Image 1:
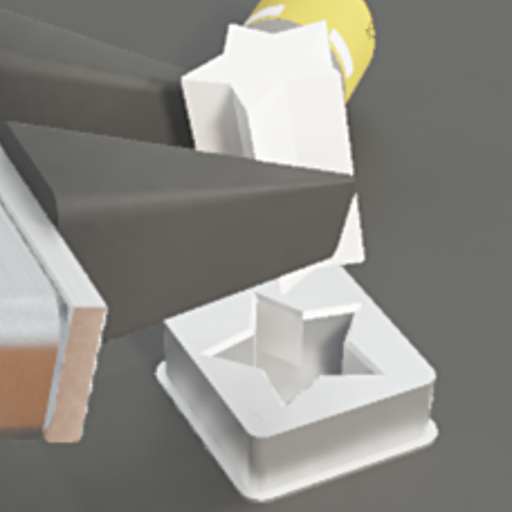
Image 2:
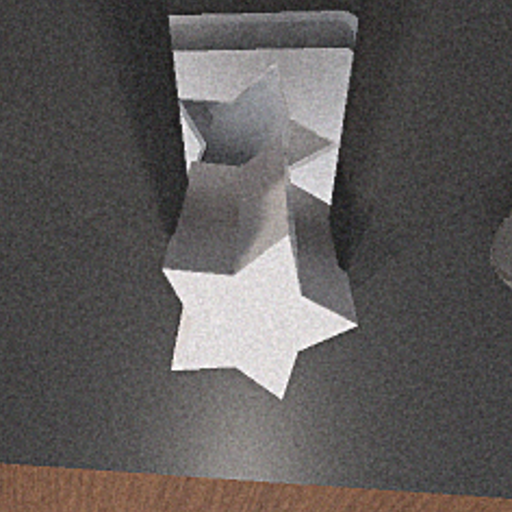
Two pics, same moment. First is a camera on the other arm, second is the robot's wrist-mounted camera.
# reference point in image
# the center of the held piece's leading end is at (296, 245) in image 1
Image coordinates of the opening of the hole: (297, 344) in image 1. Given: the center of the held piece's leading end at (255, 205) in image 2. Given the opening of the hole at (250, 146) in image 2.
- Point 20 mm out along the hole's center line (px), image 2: (244, 195)

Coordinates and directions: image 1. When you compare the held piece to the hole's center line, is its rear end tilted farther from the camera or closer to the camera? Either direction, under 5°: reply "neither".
neither
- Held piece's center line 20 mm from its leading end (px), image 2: (254, 253)
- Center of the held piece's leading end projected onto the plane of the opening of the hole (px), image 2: (261, 146)

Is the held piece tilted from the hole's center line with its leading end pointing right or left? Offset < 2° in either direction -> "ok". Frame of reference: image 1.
Right
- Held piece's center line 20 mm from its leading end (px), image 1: (281, 161)
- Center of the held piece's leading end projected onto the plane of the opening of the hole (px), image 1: (292, 337)

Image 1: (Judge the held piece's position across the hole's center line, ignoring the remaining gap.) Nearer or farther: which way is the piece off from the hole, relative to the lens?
Farther

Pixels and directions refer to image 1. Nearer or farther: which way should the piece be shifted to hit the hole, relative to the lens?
Nearer
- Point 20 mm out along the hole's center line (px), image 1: (300, 267)

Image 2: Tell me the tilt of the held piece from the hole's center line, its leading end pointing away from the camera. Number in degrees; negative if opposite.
10

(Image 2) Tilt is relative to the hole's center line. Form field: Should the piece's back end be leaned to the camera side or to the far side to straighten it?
The back end should be leaned 10° to the far side.
